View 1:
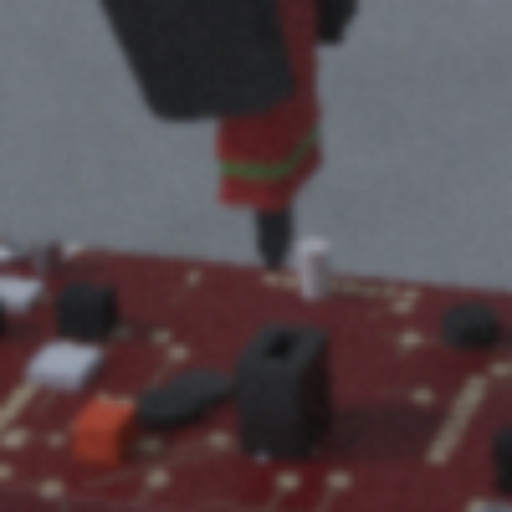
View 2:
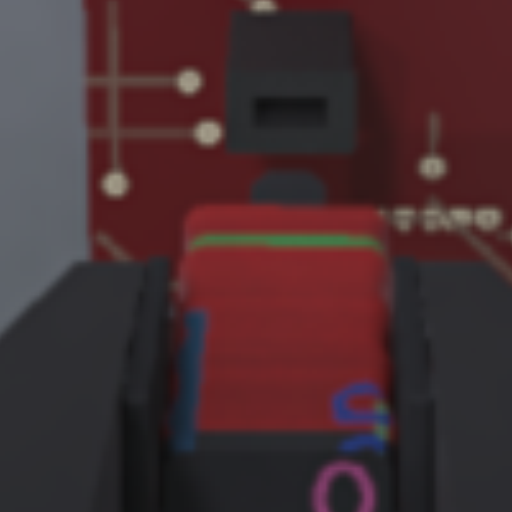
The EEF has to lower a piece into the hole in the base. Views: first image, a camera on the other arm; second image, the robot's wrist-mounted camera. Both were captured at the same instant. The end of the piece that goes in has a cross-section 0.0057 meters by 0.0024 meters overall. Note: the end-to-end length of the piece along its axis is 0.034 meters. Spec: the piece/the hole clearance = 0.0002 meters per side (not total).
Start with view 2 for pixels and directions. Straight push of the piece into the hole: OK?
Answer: Yes. It's lined up and straight, so guide it straight in.
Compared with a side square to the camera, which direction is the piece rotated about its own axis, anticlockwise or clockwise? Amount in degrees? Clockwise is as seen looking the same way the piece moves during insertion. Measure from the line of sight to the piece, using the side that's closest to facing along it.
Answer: Anticlockwise, 2 degrees
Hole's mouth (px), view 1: [281, 346]
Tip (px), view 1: [277, 264]
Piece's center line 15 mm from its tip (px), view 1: [269, 133]
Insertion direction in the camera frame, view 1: [0.09, 0.95, 0.30]
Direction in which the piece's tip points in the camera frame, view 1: [0.10, 0.95, 0.31]
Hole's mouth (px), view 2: [289, 112]
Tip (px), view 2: [288, 179]
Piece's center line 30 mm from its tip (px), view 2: [279, 449]
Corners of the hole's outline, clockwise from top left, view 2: [253, 97], [326, 97], [326, 128], [253, 128]
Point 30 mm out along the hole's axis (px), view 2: [285, 349]
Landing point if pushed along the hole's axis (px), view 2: [289, 114]
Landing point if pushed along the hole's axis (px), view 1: [282, 346]
